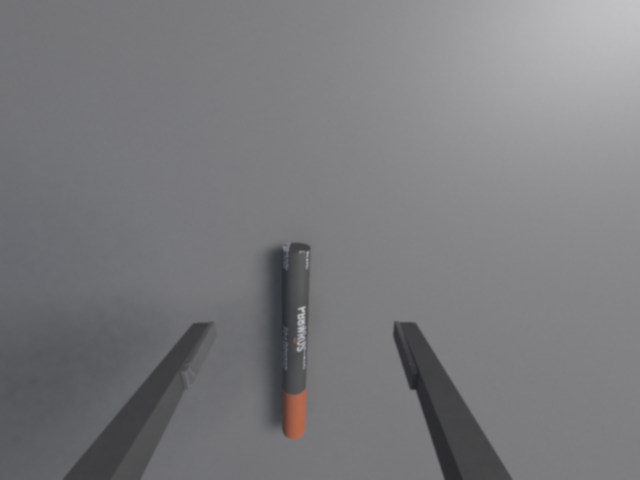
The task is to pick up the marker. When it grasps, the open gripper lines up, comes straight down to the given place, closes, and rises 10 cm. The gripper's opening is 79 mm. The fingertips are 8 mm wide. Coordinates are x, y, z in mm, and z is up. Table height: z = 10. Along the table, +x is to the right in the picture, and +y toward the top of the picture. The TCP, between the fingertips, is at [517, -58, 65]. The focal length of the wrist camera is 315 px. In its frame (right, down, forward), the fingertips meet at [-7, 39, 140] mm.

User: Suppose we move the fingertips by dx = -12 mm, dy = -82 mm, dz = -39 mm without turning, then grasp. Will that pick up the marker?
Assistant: No

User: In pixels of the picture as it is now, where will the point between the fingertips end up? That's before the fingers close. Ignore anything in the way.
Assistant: [291, 396]

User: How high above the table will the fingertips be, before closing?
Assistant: 16 mm

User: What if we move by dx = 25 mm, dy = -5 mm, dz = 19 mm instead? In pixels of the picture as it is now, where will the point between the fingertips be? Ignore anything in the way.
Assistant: [364, 369]

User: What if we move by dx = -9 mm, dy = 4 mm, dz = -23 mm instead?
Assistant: [289, 294]

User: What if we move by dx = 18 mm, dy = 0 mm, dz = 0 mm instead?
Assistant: [344, 328]
